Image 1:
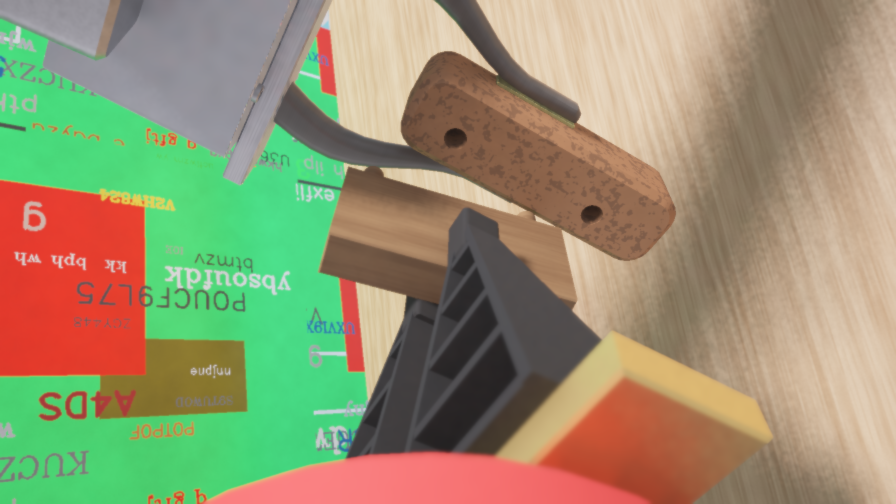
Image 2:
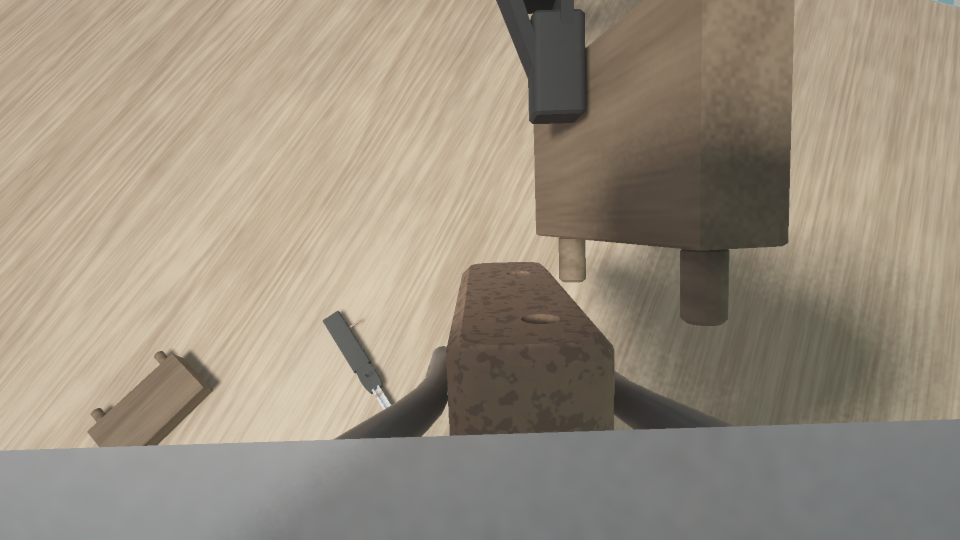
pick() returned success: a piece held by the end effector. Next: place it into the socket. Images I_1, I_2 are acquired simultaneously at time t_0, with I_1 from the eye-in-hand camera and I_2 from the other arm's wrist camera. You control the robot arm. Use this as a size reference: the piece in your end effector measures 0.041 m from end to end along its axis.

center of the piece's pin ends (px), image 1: [451, 196]
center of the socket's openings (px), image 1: [525, 177]
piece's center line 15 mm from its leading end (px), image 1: [450, 225]
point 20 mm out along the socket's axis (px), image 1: [528, 214]
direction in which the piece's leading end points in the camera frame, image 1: [0.01, -0.56, 0.83]
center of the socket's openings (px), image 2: [527, 291]
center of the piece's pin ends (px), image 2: [621, 296]
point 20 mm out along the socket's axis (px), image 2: [525, 189]
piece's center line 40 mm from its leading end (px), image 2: [620, 52]
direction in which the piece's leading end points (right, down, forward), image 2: [0.03, 0.99, 0.10]
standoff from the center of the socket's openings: 0.0015 m
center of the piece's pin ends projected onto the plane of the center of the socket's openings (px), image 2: [621, 305]
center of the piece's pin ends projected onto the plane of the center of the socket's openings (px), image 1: [451, 194]

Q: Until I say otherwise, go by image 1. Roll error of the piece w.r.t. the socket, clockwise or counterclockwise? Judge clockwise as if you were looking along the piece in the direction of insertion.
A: counterclockwise

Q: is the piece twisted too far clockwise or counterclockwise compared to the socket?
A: counterclockwise

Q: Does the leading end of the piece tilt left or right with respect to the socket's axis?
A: left

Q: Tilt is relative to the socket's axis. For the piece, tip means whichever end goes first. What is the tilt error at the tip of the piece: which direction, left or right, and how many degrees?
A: Left, 3°

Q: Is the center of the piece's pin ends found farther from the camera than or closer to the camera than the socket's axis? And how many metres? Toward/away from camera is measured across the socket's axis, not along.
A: farther, 0.0053 m

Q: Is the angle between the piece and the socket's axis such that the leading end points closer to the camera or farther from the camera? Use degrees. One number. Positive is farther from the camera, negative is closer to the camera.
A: -1

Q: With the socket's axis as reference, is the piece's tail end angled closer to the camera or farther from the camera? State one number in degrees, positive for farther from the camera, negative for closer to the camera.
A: 1

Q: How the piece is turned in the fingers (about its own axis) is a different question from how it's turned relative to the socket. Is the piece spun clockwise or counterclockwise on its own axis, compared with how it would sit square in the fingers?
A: counterclockwise

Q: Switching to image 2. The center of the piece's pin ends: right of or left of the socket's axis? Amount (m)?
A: right, 0.0170 m

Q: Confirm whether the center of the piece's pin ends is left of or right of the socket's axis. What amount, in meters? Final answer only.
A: right, 0.0170 m
